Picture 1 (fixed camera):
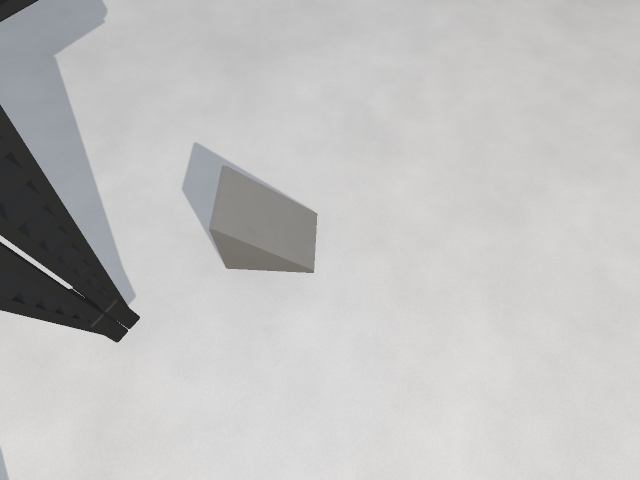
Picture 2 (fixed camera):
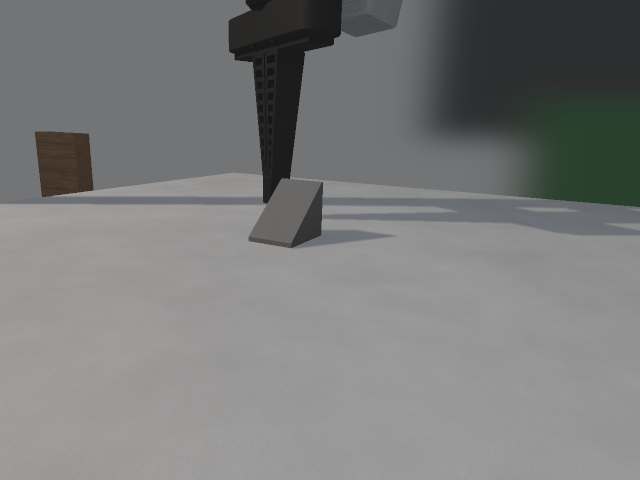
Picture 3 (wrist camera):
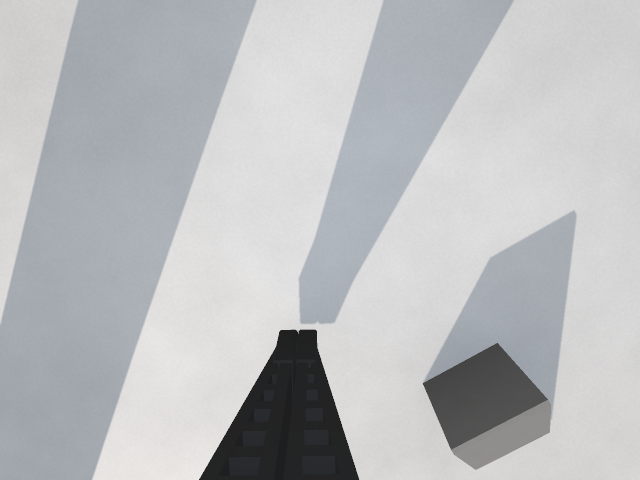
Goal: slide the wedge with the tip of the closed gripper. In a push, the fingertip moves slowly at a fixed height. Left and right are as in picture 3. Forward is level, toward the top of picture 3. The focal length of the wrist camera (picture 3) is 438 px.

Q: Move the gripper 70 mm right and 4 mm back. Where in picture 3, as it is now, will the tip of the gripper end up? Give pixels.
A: (501, 365)

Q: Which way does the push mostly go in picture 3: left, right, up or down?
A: right

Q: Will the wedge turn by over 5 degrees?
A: Yes
